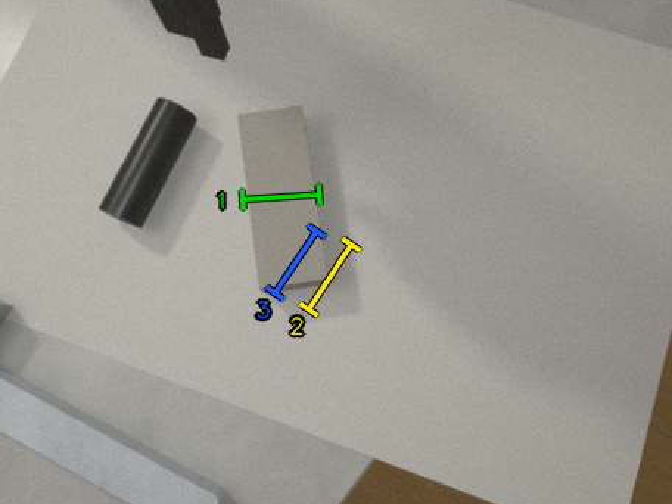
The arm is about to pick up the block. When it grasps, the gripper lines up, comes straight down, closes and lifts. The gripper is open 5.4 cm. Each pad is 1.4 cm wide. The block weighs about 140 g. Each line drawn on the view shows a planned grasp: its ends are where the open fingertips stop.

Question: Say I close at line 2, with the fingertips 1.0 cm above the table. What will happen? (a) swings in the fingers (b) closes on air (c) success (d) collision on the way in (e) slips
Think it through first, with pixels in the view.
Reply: Open fingertips: (308, 309) and (351, 244)
Way in: clear.
The fingers overlap it by 1.7 cm from their tips.
They meet a corner or a slope.
That's too steep for friction to hold.
Answer: e
